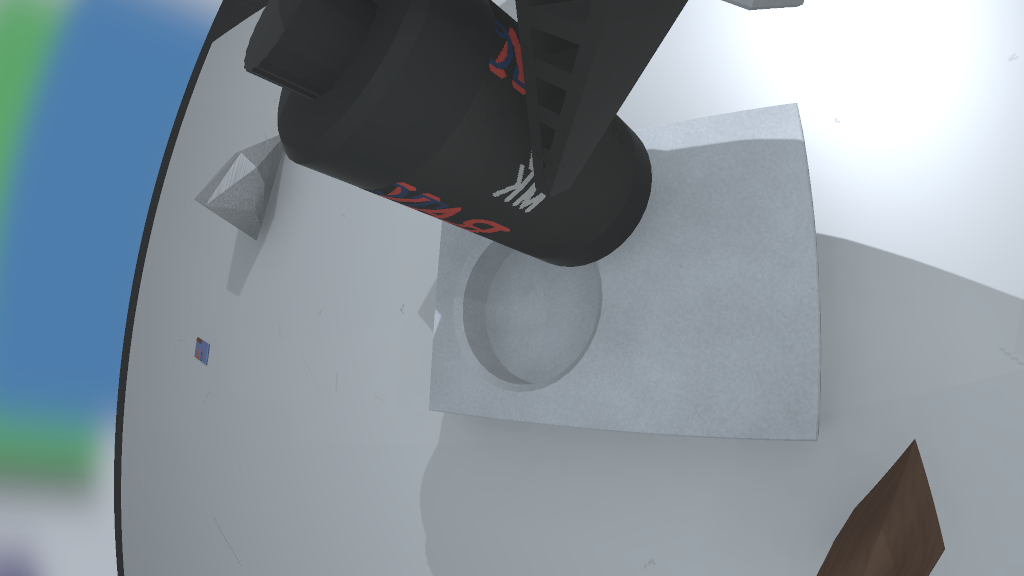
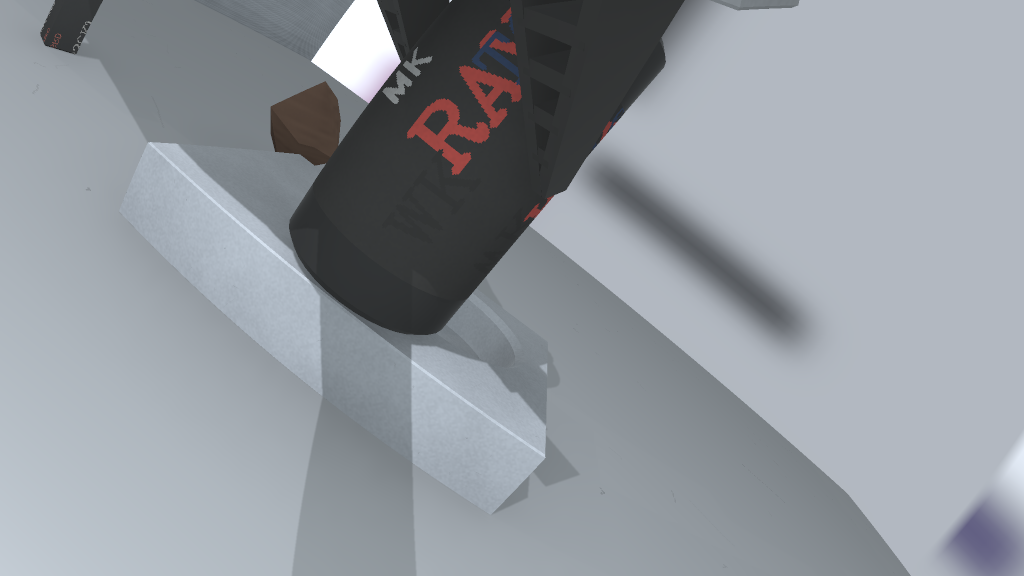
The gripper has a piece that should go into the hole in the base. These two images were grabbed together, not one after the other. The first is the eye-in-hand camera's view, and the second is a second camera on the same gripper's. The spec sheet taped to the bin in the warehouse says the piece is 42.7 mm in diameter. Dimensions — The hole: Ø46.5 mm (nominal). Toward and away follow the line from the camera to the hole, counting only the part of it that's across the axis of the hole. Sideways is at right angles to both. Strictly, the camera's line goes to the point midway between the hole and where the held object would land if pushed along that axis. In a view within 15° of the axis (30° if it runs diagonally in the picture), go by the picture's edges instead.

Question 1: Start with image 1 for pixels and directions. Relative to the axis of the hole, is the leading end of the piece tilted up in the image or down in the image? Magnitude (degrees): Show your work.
Leading end at (582, 191)
50 mm back along its center line: (452, 109)
If it were straight, that would be at (460, 112)
The difference has a component of 1.9 px up in the image
At about 4.97 px/mm, that's 1.9 / 4.97 = 0.4 mm
Its tail end leans asin(0.4 / 50) = 0° that way
=> 0 deg
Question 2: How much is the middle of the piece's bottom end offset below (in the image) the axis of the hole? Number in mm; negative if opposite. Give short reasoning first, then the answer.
Leading end at (582, 191), hole at (520, 301)
Gap along the axis ≈ 2.3 mm
Pushed straight in, it lands at (586, 194)
Its miss has a component of 125.2 px up in the image
Scale that way ≈ 3.62 px/mm
Offset = 125.2 / 3.62 = 34.6 mm
=> -34.6
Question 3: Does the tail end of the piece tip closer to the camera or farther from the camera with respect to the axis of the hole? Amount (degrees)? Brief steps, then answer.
Leading end at (582, 191)
50 mm back along its center line: (452, 109)
If it were straight, that would be at (460, 112)
The difference has a component of 9.7 px farther from the camera
At about 3.33 px/mm, that's 9.7 / 3.33 = 2.9 mm
Its tail end leans asin(2.9 / 50) = 3° that way, so its leading end points closer to the camera
=> farther, 3 deg
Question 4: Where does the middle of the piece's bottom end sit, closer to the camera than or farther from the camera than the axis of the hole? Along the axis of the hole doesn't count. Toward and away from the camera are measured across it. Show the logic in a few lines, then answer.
Image 1: leading end at (582, 191), hole at (520, 301)
Image 2: leading end at (365, 274), hole at (452, 306)
Let g be the gap along the axis, d the offset away from image 1's camera, and s the offset downward in image 1
s ≈ -34.6 mm
In image 1 it looks -8.9 mm out along the axis: 0.58 g + 0.8 d + 0.17 s = -8.9
In image 2 it looks -6.1 mm out along the axis: 0.96 g - 0.13 d + 0.26 s = -6.1
Solving: g = 2.3 mm, d = -5.4 mm
=> closer
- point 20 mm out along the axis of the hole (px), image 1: (475, 290)
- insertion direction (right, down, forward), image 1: [0.58, 0.16, 0.80]
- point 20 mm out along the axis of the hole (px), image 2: (495, 249)
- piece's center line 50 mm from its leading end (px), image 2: (505, 95)
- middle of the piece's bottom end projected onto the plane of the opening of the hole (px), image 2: (360, 282)
